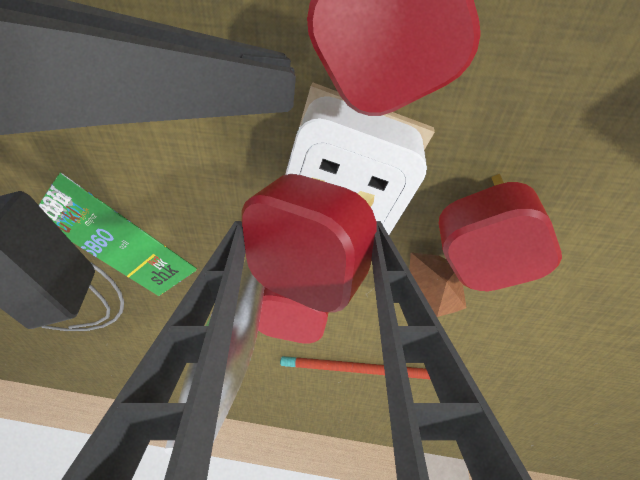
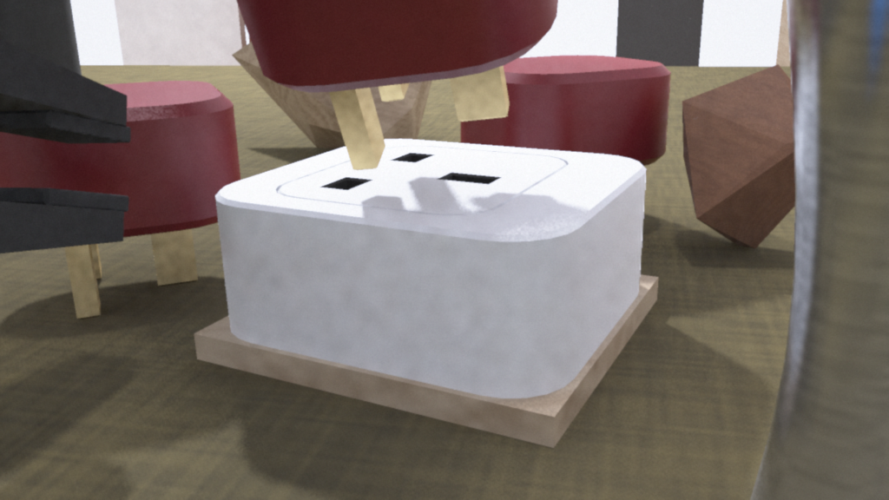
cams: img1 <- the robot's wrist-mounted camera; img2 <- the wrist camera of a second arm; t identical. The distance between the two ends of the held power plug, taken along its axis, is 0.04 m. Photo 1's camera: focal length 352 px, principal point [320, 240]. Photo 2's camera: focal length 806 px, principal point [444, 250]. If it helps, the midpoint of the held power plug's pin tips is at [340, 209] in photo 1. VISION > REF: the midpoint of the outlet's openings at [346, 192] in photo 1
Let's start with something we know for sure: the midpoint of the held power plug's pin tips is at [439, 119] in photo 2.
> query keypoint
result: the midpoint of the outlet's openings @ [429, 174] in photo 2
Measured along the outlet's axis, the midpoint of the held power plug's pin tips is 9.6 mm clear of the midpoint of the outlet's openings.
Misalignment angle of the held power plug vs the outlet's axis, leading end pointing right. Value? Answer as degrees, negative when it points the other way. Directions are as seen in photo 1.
21
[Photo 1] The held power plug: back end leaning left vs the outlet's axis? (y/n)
Yes
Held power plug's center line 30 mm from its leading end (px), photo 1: [305, 246]
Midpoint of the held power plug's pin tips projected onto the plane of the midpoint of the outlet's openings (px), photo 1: [342, 196]
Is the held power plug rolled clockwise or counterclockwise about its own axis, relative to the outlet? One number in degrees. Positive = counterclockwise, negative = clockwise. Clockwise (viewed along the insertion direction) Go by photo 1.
17
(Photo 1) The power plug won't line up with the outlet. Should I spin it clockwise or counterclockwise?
Spin it 17° clockwise.
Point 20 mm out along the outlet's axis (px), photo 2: [426, 53]
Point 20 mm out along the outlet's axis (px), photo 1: [341, 221]
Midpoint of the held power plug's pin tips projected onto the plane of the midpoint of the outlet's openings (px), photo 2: [440, 176]
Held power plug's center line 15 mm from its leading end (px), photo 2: [420, 33]
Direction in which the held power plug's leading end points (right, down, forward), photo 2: [0.19, 0.78, 0.60]
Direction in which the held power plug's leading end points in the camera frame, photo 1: [0.48, -0.51, 0.72]
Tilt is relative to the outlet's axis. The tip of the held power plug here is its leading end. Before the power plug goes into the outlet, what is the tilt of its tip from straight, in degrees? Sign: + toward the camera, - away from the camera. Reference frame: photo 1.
-5°
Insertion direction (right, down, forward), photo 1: [0.14, -0.67, 0.72]
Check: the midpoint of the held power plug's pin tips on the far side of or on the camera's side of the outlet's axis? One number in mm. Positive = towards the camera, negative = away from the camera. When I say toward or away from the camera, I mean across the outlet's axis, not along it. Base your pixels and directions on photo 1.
-2.3
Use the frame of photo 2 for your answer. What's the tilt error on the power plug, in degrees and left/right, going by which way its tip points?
10° right
